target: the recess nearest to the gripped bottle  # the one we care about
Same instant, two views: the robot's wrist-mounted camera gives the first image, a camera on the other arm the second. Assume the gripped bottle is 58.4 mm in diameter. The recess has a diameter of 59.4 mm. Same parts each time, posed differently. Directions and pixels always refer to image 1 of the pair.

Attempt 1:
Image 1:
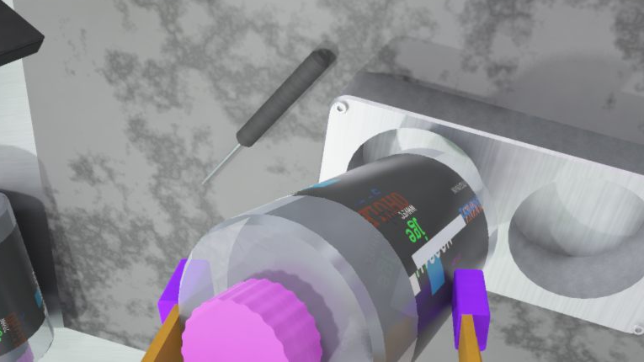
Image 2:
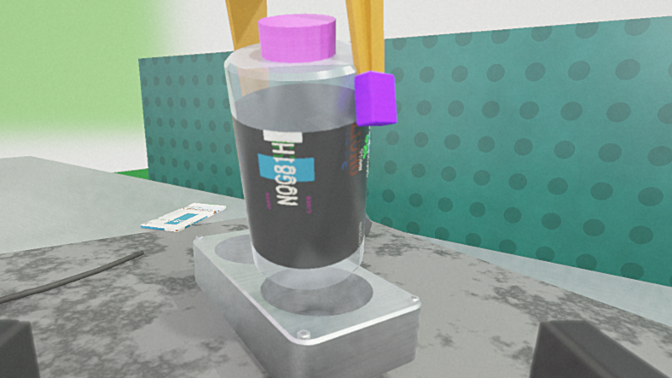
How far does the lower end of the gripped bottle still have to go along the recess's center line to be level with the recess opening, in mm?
16.7 mm

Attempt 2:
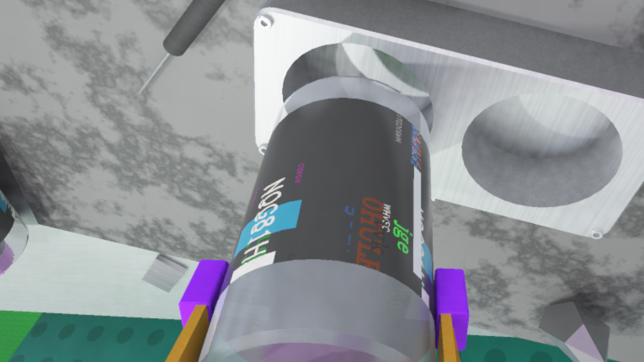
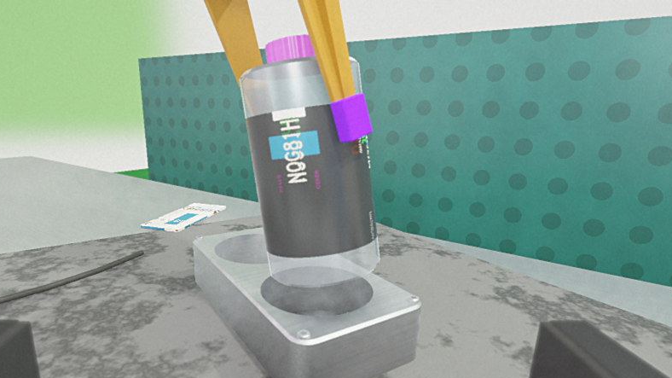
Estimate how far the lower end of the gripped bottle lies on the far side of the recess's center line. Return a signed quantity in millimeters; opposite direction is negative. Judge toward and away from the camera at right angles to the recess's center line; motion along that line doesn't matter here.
5.7
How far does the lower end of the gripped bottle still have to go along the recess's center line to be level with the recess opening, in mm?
9.6 mm

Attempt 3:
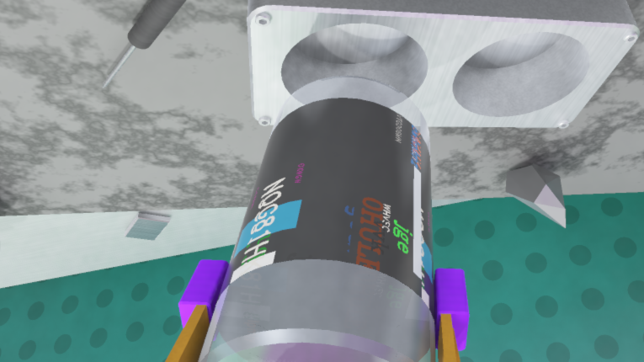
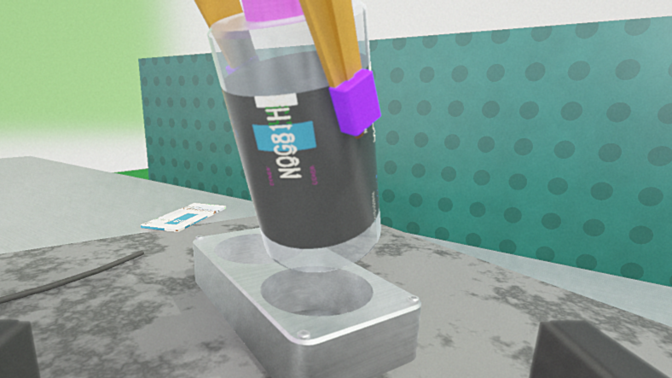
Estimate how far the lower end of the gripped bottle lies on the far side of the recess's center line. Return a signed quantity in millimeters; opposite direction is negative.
0.0
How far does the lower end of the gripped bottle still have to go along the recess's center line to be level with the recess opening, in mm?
30.2 mm

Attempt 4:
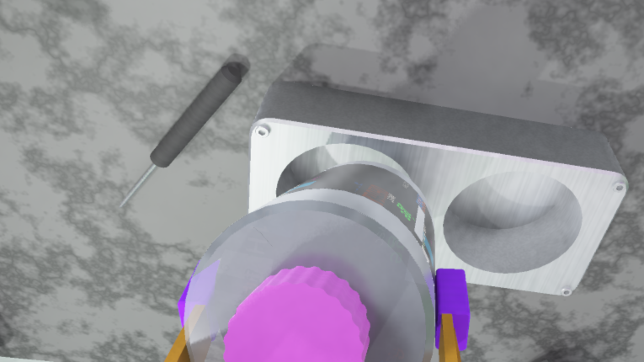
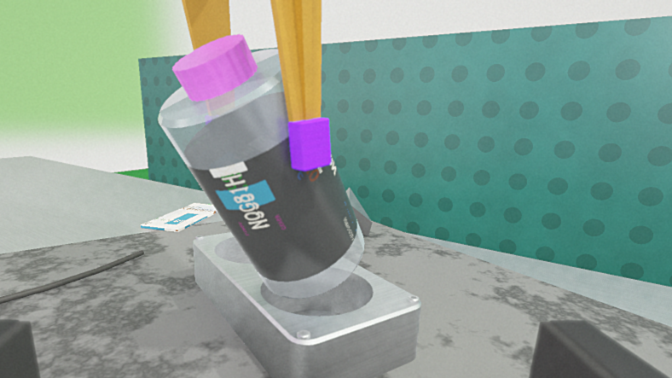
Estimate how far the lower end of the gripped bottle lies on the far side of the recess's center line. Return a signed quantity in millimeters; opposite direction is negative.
2.7
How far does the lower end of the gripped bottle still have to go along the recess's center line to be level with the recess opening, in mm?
14.3 mm
